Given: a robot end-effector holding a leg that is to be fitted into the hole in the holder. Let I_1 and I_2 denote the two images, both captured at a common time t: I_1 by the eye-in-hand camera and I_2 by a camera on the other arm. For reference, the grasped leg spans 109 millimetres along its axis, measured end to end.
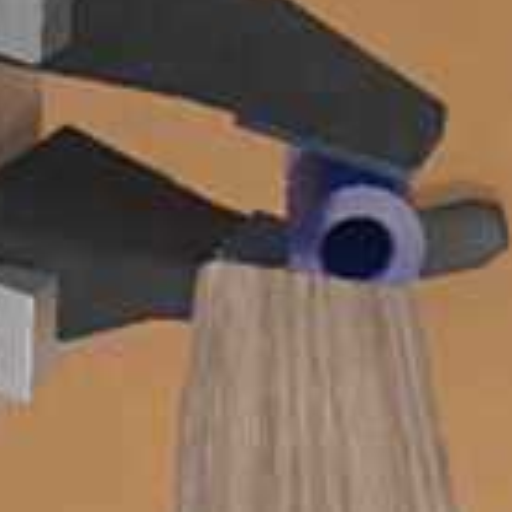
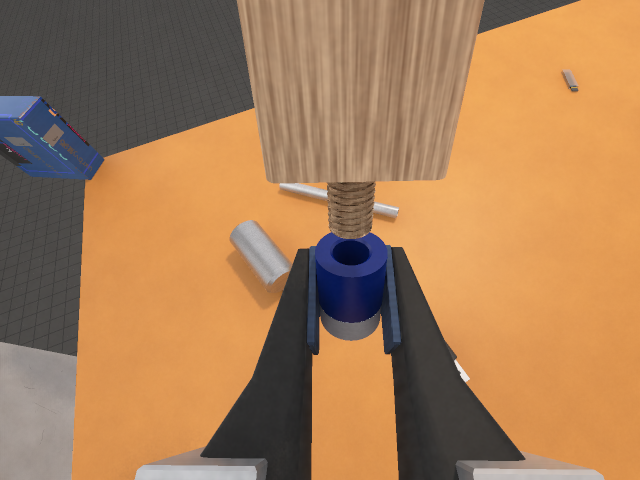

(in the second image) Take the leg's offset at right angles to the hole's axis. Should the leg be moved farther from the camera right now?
Yes
